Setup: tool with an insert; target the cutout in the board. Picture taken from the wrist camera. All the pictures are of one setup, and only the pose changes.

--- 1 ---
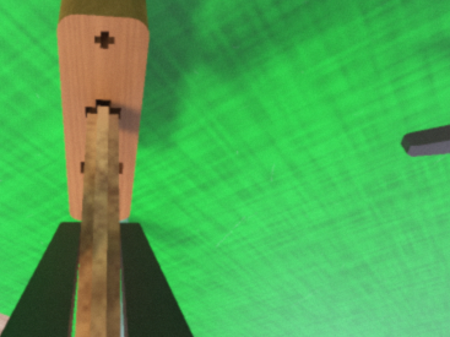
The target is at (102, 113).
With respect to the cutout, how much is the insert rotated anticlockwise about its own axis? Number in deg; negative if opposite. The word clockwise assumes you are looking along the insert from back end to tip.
0
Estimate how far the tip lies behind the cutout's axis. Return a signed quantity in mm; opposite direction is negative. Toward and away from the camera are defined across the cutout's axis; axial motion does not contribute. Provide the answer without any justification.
-0.7
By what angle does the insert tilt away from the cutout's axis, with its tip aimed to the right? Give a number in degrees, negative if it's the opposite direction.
0
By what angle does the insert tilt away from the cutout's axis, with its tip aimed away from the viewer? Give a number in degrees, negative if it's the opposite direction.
0
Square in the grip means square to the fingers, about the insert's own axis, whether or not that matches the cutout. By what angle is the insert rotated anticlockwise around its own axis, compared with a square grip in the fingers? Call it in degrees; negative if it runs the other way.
0
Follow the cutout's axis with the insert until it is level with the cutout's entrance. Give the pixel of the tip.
(102, 111)
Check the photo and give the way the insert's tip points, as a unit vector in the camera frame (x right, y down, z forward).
[-0.07, -0.77, 0.63]

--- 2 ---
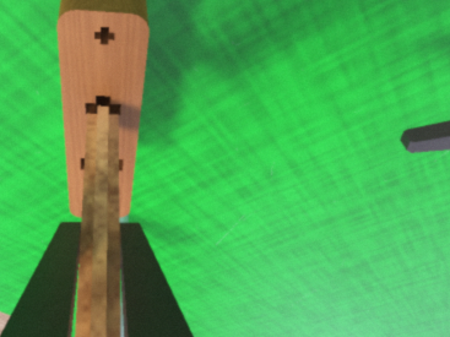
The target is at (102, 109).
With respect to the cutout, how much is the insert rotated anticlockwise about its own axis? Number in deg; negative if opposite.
0
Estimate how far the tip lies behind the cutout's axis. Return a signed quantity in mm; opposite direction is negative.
0.0
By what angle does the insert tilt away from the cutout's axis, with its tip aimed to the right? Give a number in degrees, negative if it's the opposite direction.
0
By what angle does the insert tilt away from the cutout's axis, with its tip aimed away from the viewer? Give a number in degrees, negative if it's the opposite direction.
0
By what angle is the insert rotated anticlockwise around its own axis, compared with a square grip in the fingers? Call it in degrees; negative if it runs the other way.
0
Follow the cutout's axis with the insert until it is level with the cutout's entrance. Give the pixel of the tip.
(102, 109)
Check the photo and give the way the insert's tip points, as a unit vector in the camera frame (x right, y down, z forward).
[-0.07, -0.77, 0.63]

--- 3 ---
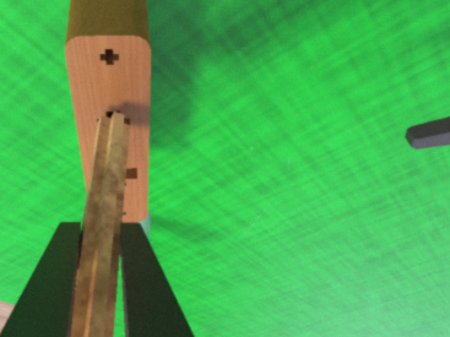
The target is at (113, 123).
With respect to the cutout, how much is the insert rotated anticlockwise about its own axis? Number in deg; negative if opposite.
-24
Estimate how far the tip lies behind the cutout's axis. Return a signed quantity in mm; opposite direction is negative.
-7.1
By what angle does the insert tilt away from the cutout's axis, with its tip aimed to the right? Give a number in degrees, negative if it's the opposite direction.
4
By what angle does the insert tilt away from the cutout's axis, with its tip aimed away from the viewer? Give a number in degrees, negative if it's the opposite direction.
4
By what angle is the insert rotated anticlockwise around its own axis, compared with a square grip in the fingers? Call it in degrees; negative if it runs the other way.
-19
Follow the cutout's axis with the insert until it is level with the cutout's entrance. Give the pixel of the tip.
(113, 110)
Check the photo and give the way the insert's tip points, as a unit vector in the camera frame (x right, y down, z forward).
[0.00, -0.73, 0.68]

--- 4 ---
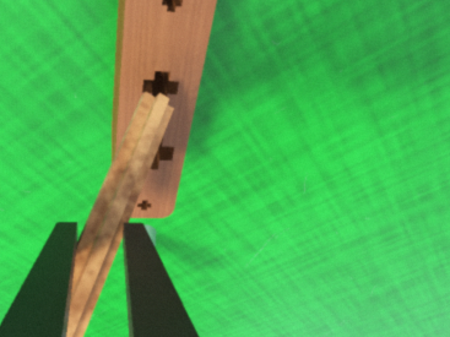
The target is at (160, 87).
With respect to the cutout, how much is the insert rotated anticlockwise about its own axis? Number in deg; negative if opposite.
-22
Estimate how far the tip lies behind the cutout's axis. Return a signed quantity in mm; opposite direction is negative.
-1.8
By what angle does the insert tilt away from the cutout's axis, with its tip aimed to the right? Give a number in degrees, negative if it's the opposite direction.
26
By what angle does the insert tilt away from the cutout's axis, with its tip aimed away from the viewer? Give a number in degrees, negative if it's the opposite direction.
-19
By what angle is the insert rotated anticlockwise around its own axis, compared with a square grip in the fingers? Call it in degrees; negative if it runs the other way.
-19
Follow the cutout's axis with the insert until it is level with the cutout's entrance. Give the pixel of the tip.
(155, 83)
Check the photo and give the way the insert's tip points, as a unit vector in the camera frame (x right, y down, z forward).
[0.33, -0.86, 0.40]

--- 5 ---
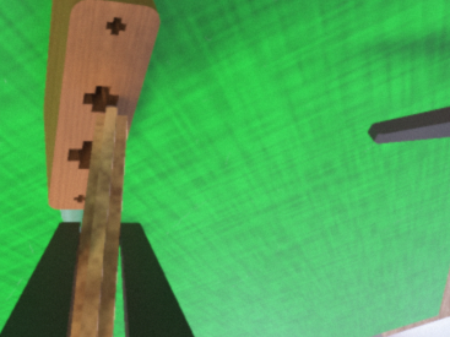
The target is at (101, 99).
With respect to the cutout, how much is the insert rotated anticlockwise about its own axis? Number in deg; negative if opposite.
12
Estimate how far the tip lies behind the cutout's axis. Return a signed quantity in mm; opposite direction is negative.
3.0
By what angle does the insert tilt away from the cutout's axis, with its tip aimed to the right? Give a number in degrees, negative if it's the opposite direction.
11
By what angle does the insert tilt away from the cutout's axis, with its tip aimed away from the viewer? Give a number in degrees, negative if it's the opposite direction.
3
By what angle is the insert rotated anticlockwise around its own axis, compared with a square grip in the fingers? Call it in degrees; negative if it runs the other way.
4
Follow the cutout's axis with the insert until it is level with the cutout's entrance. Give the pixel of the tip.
(109, 104)
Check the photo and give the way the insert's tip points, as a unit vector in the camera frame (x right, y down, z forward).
[0.00, -0.76, 0.64]

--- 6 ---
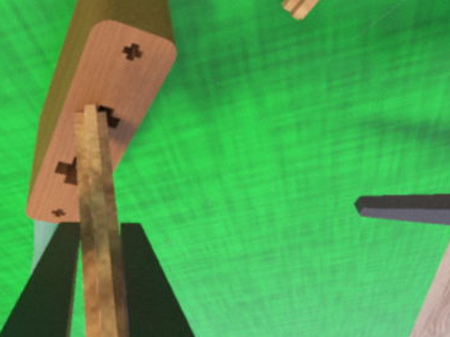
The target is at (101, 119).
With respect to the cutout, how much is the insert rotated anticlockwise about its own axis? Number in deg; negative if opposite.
18
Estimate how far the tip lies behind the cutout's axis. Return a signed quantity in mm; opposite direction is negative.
-2.0
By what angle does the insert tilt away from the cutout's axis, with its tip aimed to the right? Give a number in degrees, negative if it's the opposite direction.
-5
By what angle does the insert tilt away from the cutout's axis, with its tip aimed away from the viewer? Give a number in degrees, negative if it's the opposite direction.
-1
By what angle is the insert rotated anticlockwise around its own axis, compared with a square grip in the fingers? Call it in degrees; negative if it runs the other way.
0
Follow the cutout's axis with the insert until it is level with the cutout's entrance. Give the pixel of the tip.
(90, 115)
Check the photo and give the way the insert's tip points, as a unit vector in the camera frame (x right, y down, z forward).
[-0.15, -0.78, 0.61]

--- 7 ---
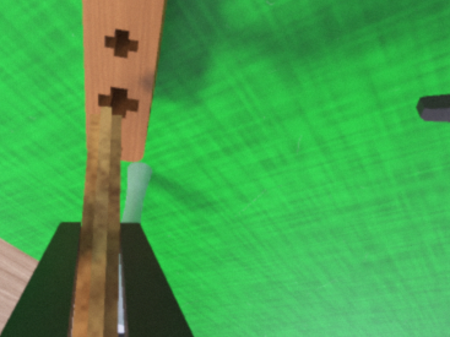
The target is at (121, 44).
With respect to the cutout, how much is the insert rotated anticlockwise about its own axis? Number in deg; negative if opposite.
0
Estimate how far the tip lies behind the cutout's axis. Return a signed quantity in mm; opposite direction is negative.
11.4
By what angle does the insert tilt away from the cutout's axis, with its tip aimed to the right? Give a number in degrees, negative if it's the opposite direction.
-7
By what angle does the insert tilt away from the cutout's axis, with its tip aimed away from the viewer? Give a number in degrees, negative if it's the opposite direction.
5
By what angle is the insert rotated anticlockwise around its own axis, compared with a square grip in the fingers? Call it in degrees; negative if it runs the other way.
0
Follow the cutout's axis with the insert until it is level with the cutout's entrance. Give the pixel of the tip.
(118, 67)
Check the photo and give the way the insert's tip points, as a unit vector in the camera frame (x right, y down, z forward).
[-0.05, -0.77, 0.64]
